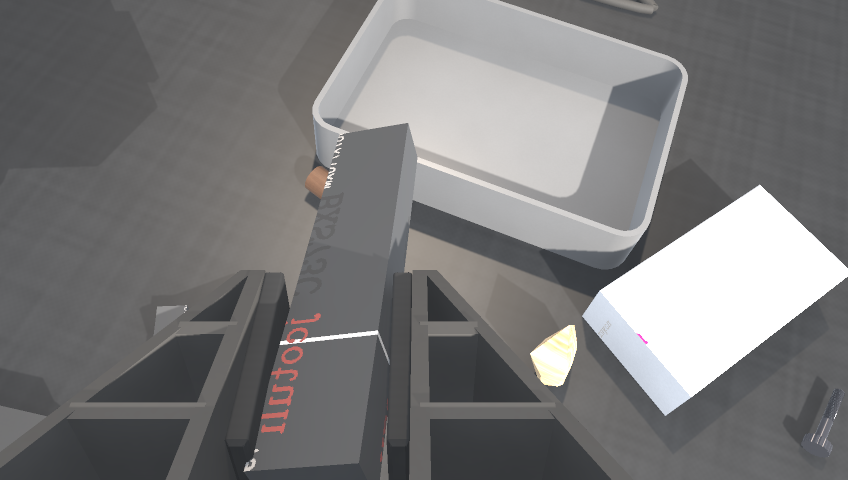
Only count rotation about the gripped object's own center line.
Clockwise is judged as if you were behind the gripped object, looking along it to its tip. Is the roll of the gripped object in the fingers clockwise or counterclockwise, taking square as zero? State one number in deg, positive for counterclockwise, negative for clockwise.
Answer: 12.9
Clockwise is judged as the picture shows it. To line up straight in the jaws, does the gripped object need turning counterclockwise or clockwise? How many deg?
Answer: clockwise, 12.9°
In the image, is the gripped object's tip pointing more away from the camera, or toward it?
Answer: away
